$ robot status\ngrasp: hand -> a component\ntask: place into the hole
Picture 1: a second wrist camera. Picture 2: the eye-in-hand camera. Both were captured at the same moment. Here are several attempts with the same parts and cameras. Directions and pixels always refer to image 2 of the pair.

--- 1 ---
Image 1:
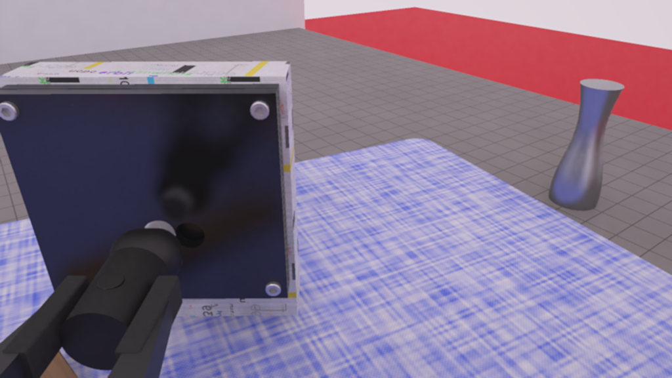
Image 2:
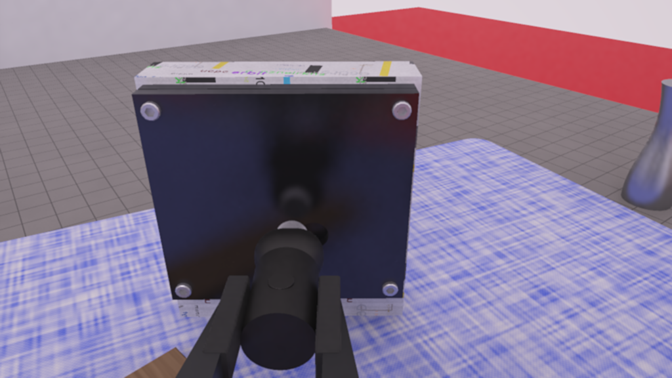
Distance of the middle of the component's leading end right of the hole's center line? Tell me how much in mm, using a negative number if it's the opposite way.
-7.8
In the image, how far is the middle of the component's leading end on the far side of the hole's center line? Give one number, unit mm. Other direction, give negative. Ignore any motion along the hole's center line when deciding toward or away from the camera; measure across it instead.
-6.1
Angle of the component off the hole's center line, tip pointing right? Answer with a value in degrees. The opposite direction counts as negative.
-0.1
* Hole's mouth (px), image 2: (313, 235)
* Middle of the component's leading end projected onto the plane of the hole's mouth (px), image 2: (293, 220)

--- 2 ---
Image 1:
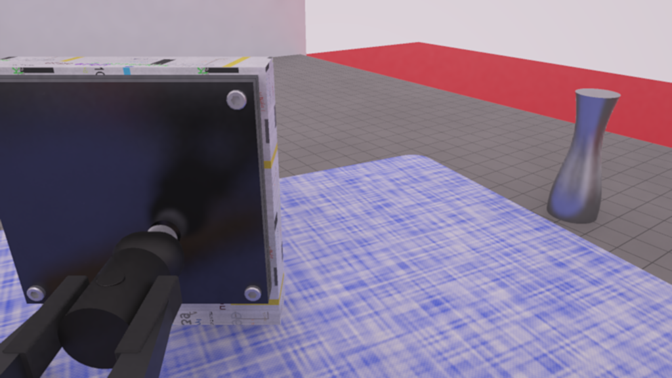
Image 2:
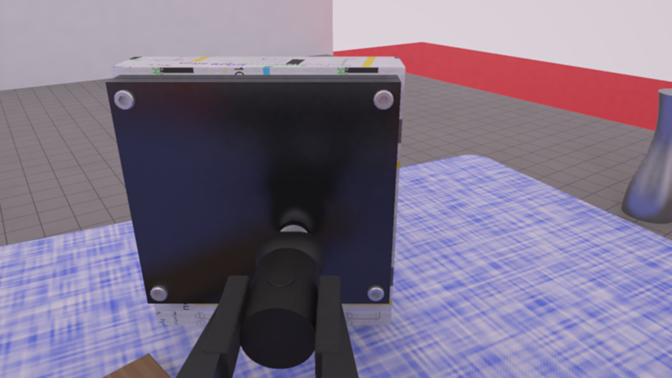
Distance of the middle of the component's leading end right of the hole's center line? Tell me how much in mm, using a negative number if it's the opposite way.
0.0
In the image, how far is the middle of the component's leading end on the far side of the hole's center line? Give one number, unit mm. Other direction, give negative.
0.0
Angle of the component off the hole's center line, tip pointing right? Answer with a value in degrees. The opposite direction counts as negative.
0.0
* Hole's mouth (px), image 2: (294, 234)
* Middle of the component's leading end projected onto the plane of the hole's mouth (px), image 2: (294, 234)
